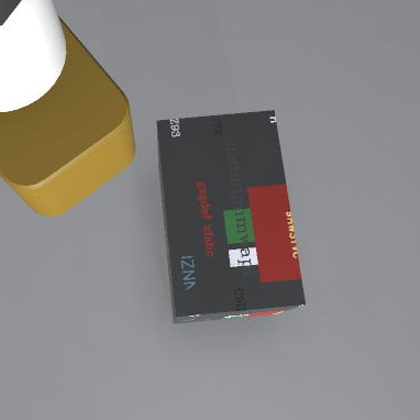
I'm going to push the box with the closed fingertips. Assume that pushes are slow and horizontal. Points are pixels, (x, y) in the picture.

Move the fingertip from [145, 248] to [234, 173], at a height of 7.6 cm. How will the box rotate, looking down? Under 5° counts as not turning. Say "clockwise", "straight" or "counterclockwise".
clockwise
